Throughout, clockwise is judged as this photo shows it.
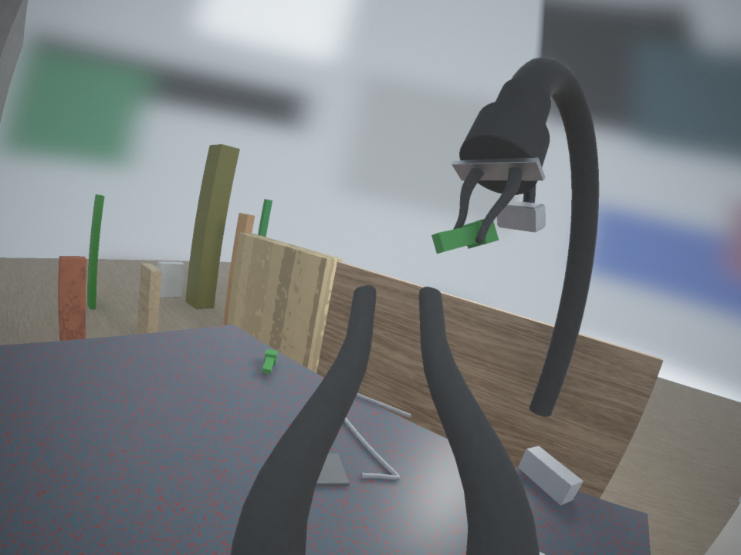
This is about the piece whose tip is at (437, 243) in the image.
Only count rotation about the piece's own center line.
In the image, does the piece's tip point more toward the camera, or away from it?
toward
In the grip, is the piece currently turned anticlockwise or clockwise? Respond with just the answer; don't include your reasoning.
anticlockwise
